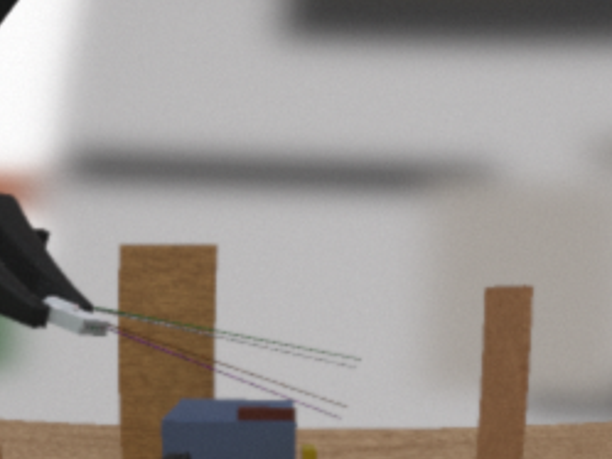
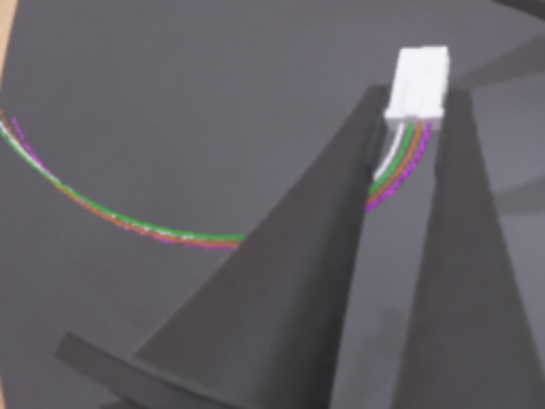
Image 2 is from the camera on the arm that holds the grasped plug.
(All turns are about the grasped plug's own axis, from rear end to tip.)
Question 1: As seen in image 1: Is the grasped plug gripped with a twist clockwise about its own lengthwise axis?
Yes
